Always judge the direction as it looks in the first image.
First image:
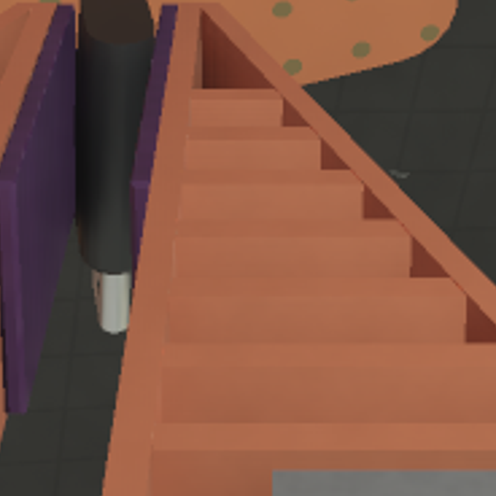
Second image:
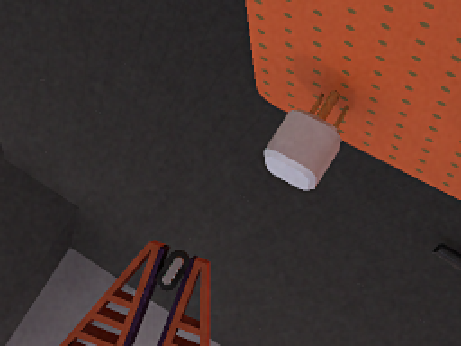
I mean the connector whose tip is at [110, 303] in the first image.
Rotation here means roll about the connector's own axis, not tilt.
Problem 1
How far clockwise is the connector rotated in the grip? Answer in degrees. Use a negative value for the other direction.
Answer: -12
